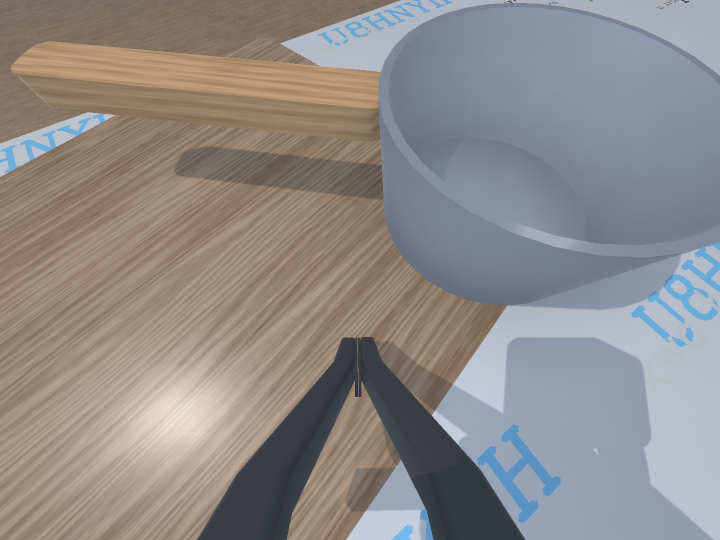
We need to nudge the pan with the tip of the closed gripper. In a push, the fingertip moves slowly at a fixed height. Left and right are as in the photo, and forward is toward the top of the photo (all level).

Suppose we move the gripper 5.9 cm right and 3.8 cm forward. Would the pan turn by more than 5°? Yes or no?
Yes

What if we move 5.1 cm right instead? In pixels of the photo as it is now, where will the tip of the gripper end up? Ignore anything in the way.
[486, 348]

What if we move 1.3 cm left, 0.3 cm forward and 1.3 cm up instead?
[322, 332]
